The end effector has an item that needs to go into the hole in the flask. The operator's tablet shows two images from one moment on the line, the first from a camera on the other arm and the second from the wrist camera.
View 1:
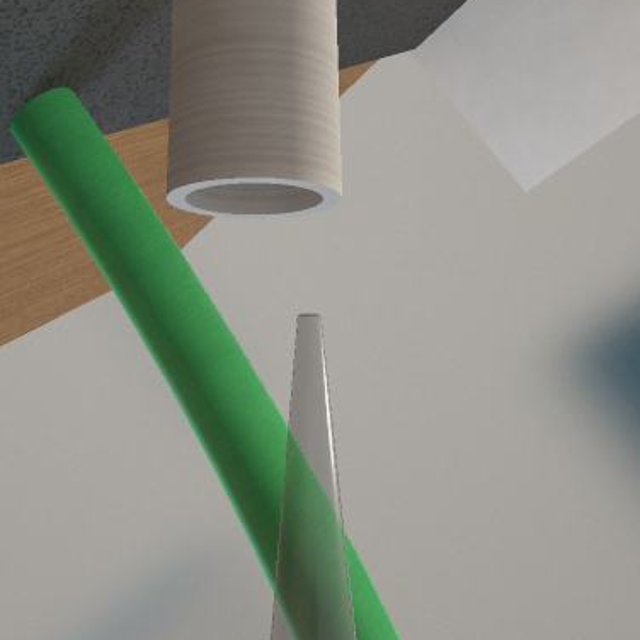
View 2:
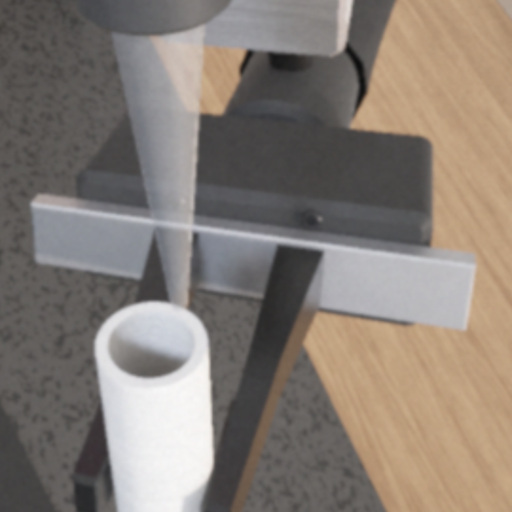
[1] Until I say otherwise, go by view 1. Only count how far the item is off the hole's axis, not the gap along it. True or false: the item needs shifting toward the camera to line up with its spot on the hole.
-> True
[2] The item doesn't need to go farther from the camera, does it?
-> No, it doesn't.
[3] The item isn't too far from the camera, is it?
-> Yes, it is.
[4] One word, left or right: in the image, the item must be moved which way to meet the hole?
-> left
